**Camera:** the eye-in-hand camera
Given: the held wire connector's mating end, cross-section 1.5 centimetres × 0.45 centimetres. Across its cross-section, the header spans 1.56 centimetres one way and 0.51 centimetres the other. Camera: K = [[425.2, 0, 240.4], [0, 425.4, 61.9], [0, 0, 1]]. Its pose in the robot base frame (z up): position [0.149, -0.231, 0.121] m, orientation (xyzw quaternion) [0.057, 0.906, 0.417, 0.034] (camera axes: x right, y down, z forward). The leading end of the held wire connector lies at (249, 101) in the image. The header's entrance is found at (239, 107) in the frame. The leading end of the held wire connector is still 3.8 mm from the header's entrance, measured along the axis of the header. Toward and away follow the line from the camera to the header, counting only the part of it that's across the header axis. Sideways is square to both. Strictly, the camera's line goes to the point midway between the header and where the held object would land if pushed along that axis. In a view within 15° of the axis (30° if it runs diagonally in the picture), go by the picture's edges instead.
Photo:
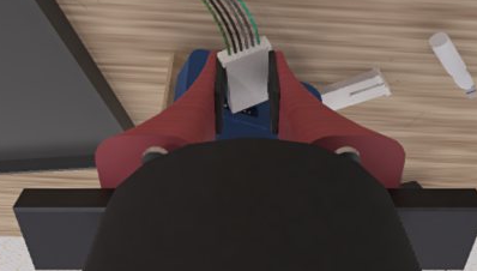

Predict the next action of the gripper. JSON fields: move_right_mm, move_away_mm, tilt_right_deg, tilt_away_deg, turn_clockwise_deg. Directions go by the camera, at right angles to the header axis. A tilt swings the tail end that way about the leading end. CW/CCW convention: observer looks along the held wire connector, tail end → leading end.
{"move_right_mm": -1.4, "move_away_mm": -1.6, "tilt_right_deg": 24, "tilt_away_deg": 18, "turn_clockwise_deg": 25}

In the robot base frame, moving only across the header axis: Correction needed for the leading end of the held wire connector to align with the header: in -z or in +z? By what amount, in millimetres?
+z, 1 mm

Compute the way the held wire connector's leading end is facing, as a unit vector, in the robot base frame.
[0.07, 1.00, -0.02]

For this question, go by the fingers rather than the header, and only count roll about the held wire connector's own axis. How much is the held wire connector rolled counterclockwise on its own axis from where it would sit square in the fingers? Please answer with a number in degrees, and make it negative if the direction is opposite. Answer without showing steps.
23

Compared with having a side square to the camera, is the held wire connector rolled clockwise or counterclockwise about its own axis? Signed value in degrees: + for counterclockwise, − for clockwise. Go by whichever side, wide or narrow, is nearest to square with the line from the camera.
20

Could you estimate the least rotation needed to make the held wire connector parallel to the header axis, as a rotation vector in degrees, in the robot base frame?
[1, -1, -30]

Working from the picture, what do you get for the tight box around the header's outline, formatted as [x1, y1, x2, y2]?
[219, 95, 258, 118]

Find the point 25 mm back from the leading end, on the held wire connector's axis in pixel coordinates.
(245, 58)

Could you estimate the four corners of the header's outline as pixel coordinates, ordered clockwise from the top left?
(220, 95), (257, 106), (258, 118), (219, 107)

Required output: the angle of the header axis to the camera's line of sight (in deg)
42°

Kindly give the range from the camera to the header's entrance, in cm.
15.9 cm

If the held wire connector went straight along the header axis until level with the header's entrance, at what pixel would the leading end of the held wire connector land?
(244, 107)
